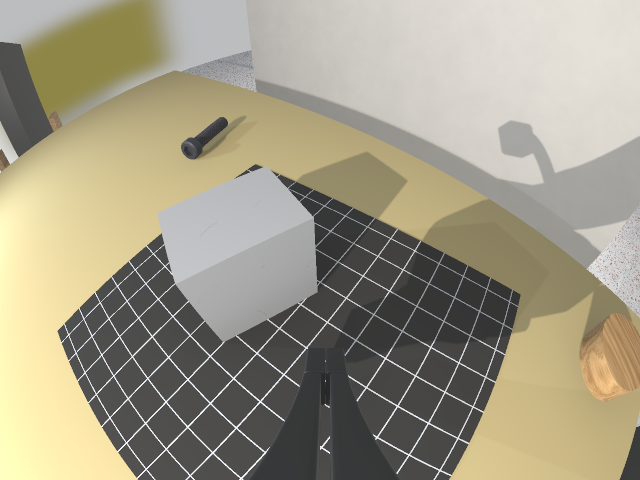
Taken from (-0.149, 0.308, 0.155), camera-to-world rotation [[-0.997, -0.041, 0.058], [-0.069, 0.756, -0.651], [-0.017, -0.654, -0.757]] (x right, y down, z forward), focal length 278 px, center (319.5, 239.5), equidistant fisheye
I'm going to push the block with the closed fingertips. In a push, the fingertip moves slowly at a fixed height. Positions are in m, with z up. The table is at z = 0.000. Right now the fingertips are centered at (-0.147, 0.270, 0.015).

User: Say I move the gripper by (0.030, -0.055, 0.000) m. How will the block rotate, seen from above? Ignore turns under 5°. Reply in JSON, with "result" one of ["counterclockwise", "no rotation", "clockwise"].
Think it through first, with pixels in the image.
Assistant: The push goes from (325, 364) to (281, 272).
In the image, it goes mostly up.
The center of mass is at (241, 256). Projected to the push's height, it's at (248, 274).
The push's line passes right of the center of mass.
Pushing up, right of the center of mass, turns it counterclockwise.
Answer: {"result": "counterclockwise"}
